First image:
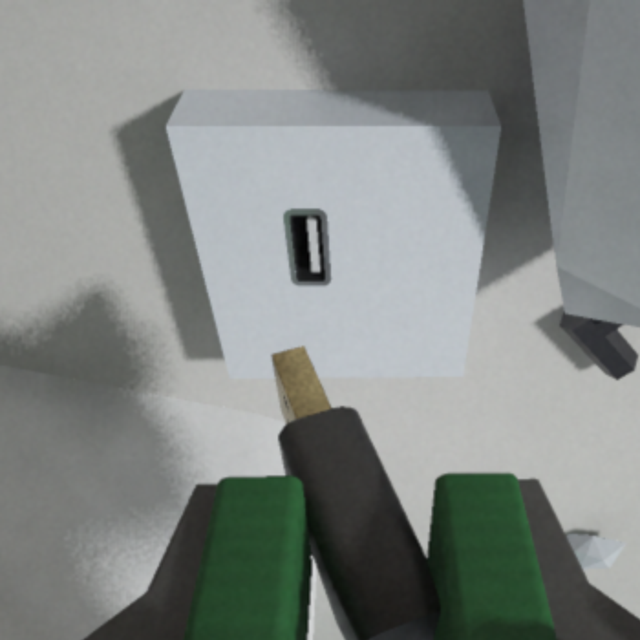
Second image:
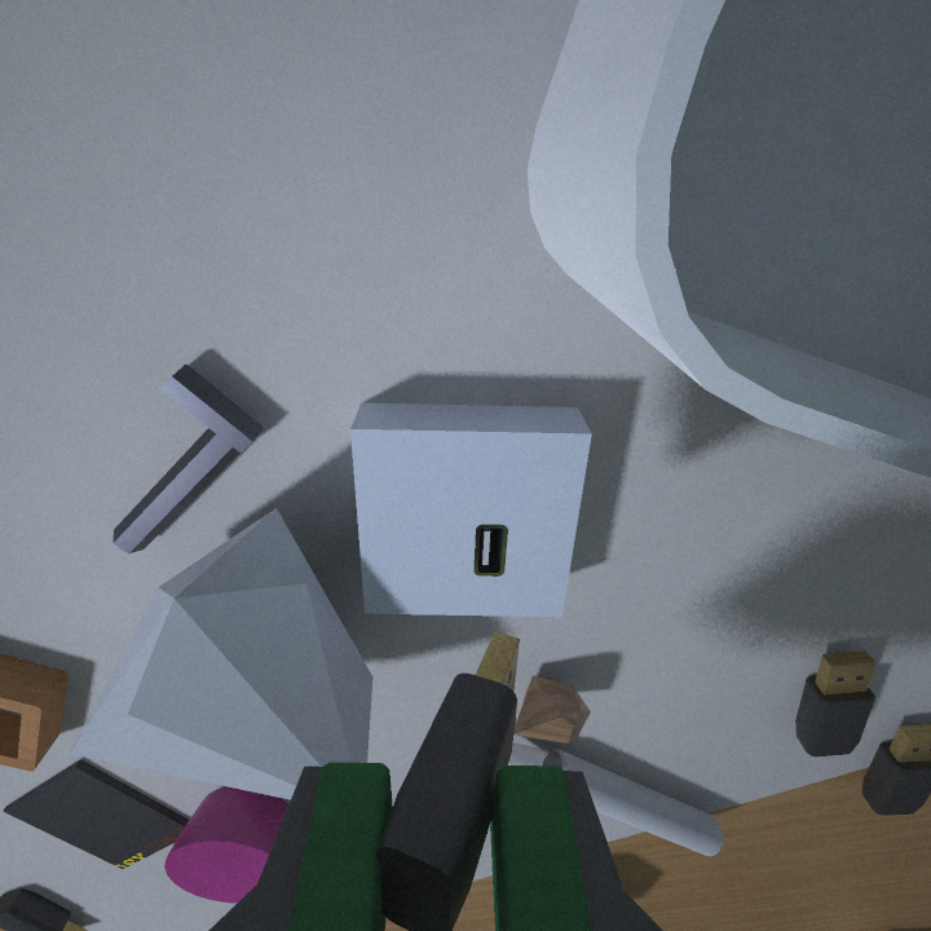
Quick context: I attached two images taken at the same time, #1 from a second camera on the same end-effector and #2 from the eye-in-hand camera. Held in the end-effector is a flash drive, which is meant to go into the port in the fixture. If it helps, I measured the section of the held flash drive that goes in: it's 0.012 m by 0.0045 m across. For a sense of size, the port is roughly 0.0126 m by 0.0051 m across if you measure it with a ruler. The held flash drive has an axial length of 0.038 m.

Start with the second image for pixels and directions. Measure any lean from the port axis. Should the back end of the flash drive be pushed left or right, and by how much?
Right, 19°

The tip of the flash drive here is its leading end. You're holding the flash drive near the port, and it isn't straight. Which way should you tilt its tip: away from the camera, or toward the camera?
toward

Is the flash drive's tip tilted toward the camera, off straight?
No.

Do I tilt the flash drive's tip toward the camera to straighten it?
Yes.
